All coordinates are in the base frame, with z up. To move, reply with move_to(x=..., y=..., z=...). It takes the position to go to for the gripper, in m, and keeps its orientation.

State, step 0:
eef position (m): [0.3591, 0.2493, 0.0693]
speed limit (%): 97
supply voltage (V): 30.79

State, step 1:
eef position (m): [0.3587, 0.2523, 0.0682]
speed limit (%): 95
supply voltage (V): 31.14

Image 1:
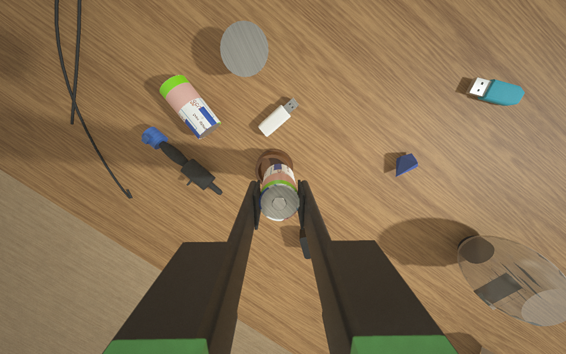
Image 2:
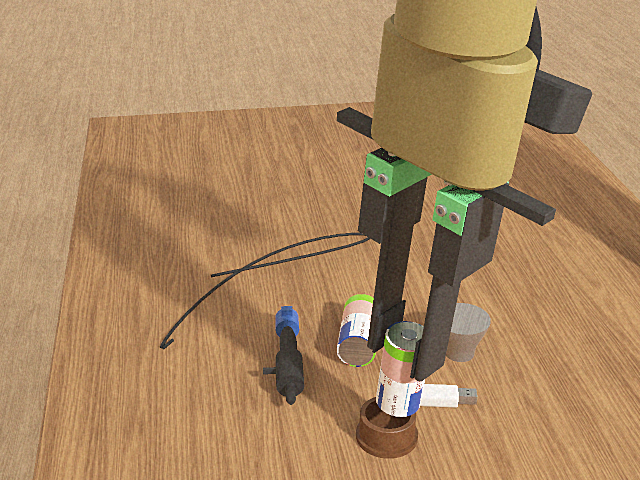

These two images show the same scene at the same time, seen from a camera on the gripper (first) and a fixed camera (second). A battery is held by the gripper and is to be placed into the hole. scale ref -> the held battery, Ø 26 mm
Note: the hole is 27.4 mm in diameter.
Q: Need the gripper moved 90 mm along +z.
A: move_to(x=0.3587, y=0.2523, z=0.1582)
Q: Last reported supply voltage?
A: 31.14 V
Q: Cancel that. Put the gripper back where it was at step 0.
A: move_to(x=0.3591, y=0.2493, z=0.0693)
